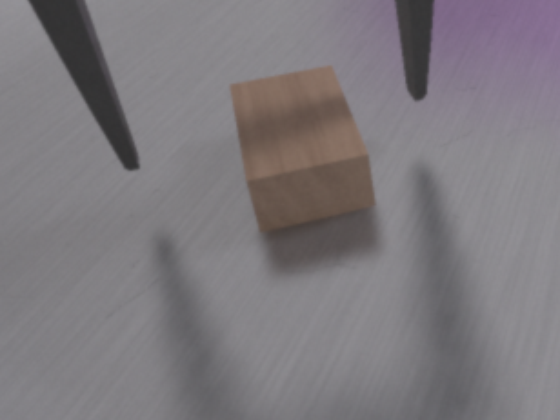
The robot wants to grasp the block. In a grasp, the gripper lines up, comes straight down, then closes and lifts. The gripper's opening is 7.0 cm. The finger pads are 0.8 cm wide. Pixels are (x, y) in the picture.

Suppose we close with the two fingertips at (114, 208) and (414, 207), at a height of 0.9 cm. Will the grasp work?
No.
